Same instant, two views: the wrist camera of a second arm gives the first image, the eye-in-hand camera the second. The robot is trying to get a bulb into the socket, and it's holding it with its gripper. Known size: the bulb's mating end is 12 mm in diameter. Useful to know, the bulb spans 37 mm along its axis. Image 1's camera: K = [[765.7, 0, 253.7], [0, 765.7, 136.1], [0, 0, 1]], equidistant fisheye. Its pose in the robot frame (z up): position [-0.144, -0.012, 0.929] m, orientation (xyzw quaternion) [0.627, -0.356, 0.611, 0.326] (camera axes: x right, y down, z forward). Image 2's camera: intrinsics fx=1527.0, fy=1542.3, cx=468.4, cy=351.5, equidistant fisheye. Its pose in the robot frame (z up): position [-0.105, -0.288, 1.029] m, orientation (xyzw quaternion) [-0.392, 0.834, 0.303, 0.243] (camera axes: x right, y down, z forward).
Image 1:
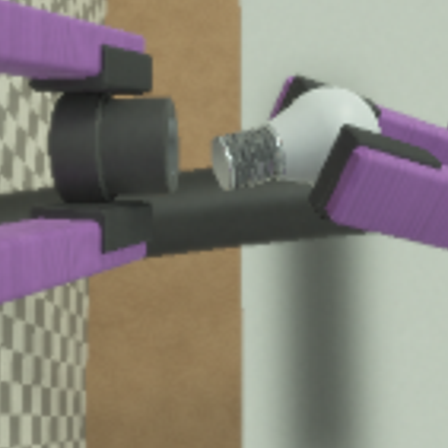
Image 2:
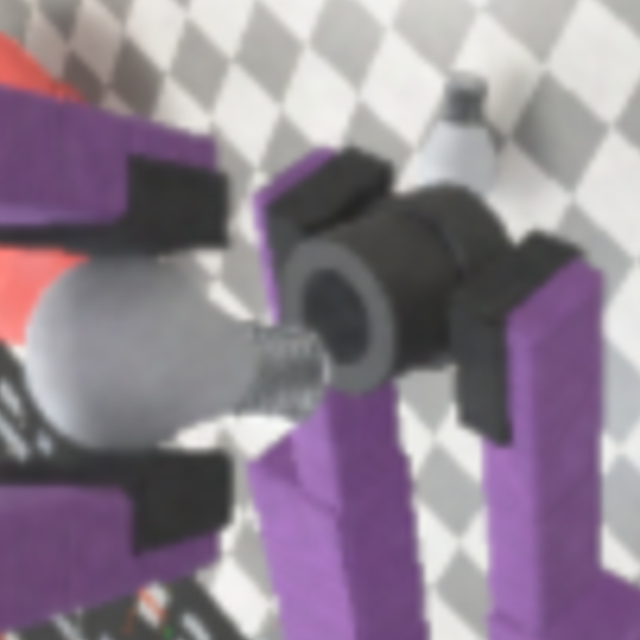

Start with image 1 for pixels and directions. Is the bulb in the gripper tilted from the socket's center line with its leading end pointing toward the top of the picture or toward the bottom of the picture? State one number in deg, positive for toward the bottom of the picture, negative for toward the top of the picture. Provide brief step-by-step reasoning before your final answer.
Leading end at x=220, y=164
30 mm back along its center line: x=346, y=133
If it were straight, that would be at x=365, y=159
The difference has a component of 26.3 px toward the top of the picture
At about 4.69 px/mm, that's 26.3 / 4.69 = 5.6 mm
Its back end leans asin(5.6 / 30) = 11° that way, so its leading end points toward the bottom of the picture
So: +11
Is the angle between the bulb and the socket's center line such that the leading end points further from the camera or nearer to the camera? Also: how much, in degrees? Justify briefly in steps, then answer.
If it were straight, the bulb would be seen about 85° from end-on
It's seen about 107° from end-on
Its back end leans 107 - 85 = 22° further from the camera, so its leading end points nearer to the camera
So: 22° nearer
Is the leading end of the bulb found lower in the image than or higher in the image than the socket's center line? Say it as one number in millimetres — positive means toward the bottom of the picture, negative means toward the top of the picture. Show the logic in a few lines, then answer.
Leading end at x=220, y=164, socket at x=172, y=145
Gap along the axis ≈ 10.2 mm
Pushed straight in, it lands at x=171, y=165
Its miss has a component of 20.6 px toward the bottom of the picture
Scale that way ≈ 4.78 px/mm
Offset = 20.6 / 4.78 = 4.3 mm
So: +4.3
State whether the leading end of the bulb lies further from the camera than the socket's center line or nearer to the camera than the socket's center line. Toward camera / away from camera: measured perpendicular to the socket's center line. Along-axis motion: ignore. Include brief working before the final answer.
Image 1: leading end at x=220, y=164, socket at x=172, y=145
Image 2: leading end at x=298, y=377, socket at x=334, y=317
Let g be the gap along the axis, d the offset away from image 1's camera, and s the offset downward in image 1
s ≈ 4.3 mm
In image 1 it looks 9.7 mm out along the axis: 0.99 g + 0.15 d = 9.7
In image 2 it looks 4.9 mm across the axis (down is positive): -0.76 d + 0.65 s = 4.9
Solving: g = 10.2 mm, d = -2.8 mm
So: Nearer
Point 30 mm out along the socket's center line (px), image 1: x=314, y=140
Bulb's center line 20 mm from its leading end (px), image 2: x=164, y=358
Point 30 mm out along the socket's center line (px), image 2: x=149, y=396
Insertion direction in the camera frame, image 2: [0.65, -0.31, 0.69]
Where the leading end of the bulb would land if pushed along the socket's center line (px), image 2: x=356, y=351
